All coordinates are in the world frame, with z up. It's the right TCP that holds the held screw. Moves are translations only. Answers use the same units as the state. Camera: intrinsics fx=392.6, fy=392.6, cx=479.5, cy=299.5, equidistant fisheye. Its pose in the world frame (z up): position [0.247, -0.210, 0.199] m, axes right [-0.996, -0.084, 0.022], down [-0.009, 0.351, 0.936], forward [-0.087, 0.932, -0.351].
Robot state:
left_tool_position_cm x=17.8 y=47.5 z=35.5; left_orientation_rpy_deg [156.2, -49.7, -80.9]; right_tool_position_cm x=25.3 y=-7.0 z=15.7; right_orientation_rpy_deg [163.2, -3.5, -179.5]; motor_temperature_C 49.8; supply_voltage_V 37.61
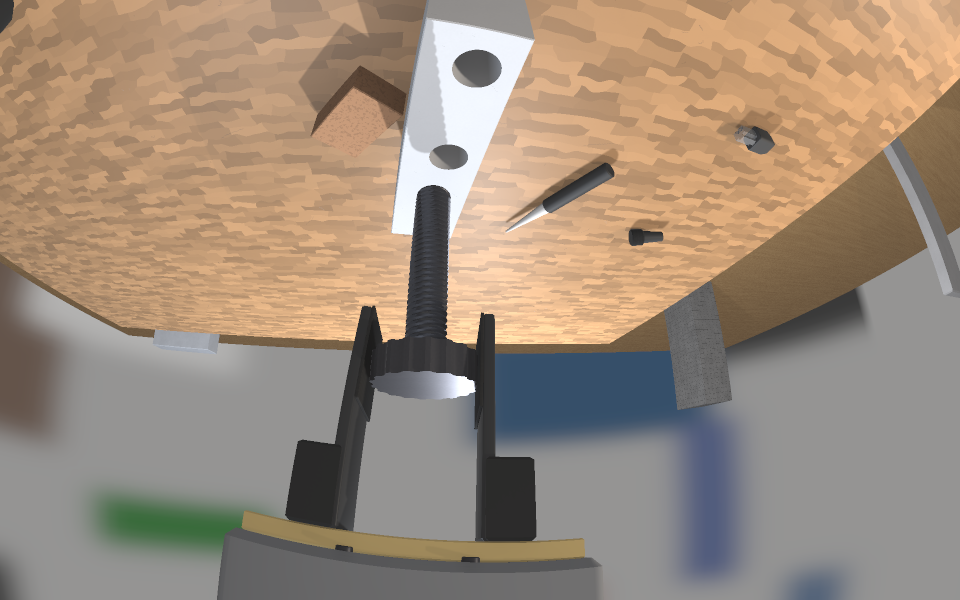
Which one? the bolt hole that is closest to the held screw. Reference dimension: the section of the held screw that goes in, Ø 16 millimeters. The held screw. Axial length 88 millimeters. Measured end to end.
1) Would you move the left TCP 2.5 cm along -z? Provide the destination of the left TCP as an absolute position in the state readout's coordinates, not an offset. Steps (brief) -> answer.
Now at x=17.8 y=47.5 z=35.5
Move by x=0.0 y=0.0 z=-2.5
x: 17.8 + 0.0 = 17.8
y: 47.5 + 0.0 = 47.5
z: 35.5 - 2.5 = 33.0
Answer: x=17.8 y=47.5 z=33.0
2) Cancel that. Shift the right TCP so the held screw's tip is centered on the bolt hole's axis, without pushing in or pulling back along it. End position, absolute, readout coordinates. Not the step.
x=24.7 y=-8.2 z=15.7
